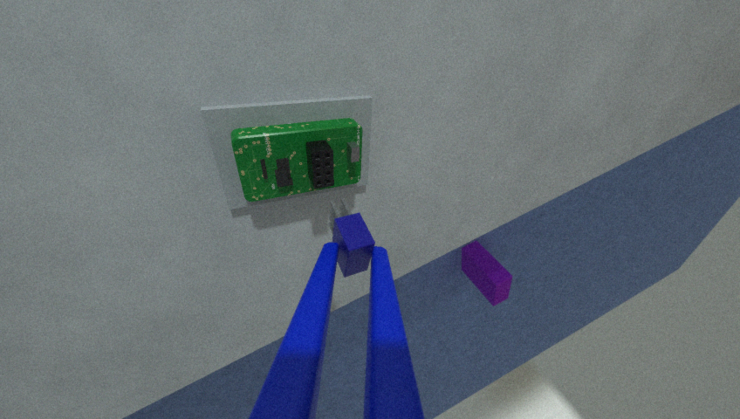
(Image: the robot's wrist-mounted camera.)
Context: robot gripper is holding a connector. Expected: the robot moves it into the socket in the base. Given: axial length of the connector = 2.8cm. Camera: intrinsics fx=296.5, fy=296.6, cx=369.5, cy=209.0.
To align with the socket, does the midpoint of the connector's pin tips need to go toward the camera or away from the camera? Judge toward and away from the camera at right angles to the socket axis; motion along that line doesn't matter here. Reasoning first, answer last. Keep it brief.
Leading end at [335, 211], socket at [323, 169]
Gap along the axis ≈ 27.0 mm
Pushed straight in, it lands at [320, 182]
Its miss has a component of 9.4 px away from the camera
Scale that way ≈ 1.63 px/mm
Offset = 9.4 / 1.63 = 5.8 mm
Final answer: toward
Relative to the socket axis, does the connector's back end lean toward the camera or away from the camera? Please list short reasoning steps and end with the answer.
Leading end at [335, 211]
20 mm back along its center line: [352, 246]
If it were straight, that would be at [350, 239]
The difference has a component of 7.6 px away from the camera
At about 1.64 px/mm, that's 7.6 / 1.64 = 4.6 mm
Its back end leans asin(4.6 / 20) = 13° that way, so its leading end points toward the camera
Final answer: away
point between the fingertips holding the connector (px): [355, 248]
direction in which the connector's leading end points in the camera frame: [-0.41, -0.73, 0.55]
